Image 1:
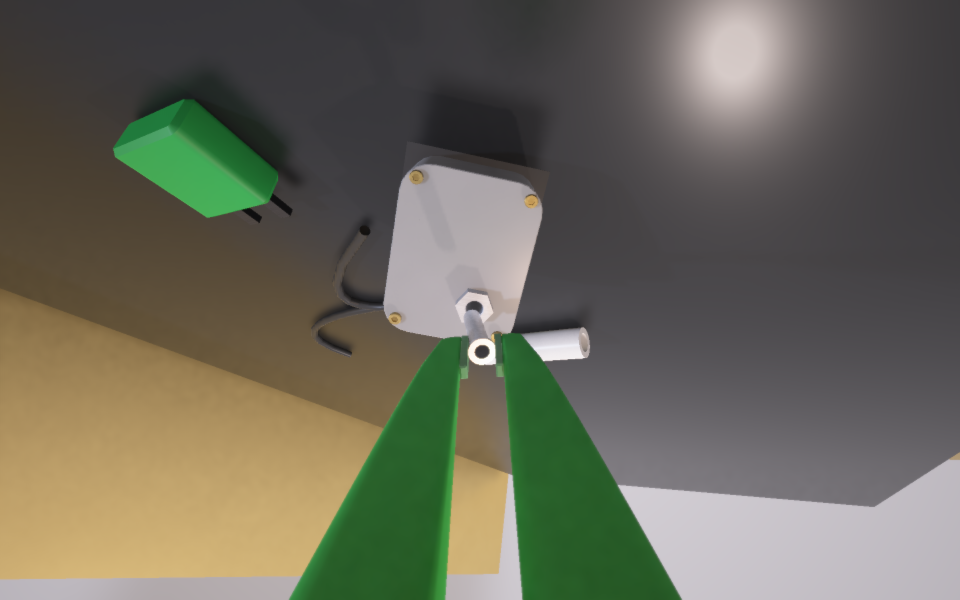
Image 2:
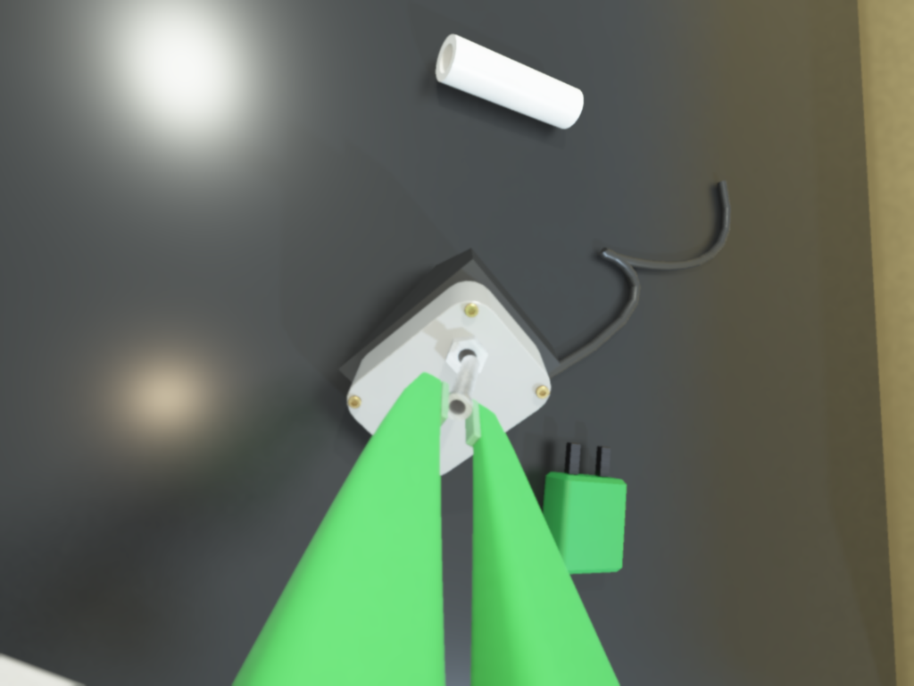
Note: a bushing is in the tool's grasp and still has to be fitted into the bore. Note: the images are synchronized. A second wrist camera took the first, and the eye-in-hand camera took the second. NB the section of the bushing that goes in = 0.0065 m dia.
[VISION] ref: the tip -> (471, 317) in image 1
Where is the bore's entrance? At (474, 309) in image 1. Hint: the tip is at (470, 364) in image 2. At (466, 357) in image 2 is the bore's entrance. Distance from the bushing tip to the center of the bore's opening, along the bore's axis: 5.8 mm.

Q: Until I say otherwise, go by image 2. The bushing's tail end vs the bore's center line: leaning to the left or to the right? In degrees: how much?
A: 9° left

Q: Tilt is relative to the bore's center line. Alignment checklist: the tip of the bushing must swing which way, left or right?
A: left

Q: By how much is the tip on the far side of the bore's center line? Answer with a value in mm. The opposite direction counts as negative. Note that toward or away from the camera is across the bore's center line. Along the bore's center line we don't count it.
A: -0.2

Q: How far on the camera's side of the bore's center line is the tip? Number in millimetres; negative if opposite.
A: 0.2
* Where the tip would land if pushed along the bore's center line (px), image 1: (472, 311)
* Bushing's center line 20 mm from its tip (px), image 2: (462, 390)

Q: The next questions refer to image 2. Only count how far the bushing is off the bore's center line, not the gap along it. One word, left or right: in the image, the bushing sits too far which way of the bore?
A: right
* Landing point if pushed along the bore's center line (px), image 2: (470, 357)
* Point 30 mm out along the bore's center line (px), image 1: (472, 347)
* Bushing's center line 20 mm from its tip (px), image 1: (478, 338)
